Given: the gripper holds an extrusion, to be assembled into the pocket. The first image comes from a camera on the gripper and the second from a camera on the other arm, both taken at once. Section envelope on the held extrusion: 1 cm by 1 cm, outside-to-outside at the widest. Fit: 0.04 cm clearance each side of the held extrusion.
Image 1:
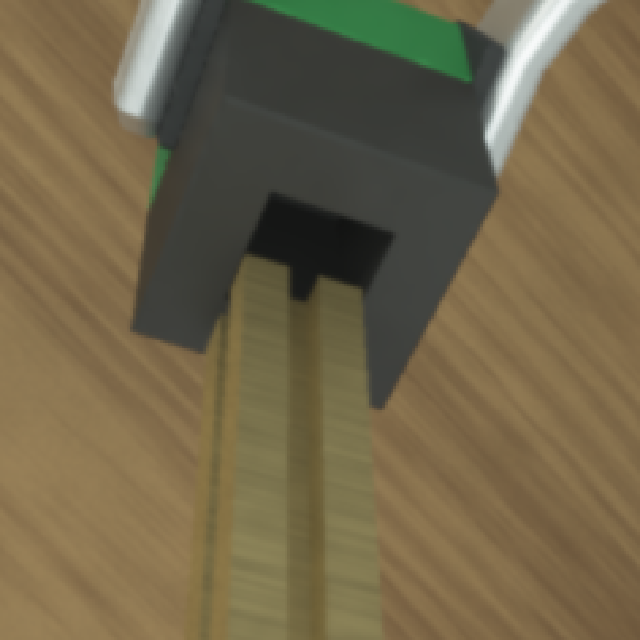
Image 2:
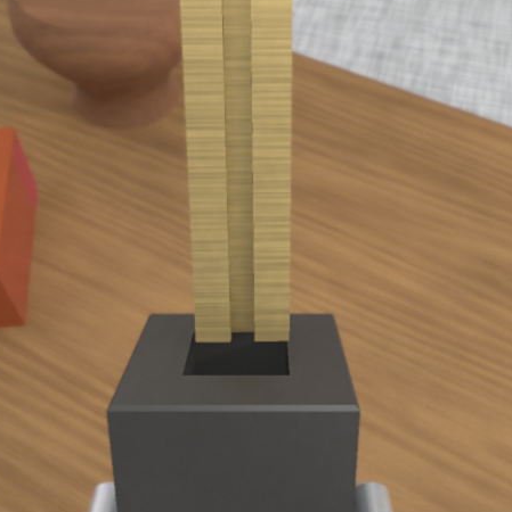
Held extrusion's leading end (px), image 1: [283, 319]
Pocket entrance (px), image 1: [309, 266]
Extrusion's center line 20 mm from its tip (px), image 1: [281, 478]
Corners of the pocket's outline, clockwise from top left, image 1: [270, 190], [396, 233], [344, 337], [224, 298]
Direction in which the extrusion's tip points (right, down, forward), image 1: [0.00, -0.63, 0.78]
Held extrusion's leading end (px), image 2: [243, 324]
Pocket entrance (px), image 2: [238, 352]
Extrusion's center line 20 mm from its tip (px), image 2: [239, 145]
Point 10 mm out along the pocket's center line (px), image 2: [236, 264]
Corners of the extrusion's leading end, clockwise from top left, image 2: [202, 310], [284, 309], [289, 340], [195, 342]
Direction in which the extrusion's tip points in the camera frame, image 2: [0.01, 0.94, 0.34]
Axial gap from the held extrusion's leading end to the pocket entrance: 1.2 mm
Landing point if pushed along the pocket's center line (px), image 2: [243, 334]
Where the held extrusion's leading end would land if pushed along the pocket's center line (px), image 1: [283, 311]
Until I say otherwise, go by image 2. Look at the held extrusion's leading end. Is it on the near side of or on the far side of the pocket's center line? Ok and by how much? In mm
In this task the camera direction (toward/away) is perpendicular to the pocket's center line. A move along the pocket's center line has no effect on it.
4.8 mm to the far side
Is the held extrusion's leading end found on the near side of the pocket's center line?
No
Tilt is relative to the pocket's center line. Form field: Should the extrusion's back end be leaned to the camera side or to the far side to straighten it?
The back end should be leaned 2° to the camera side.
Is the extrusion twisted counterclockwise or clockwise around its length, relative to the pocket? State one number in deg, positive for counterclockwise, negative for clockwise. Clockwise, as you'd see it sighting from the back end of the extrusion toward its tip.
1
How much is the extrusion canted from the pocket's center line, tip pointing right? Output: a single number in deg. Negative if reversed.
0
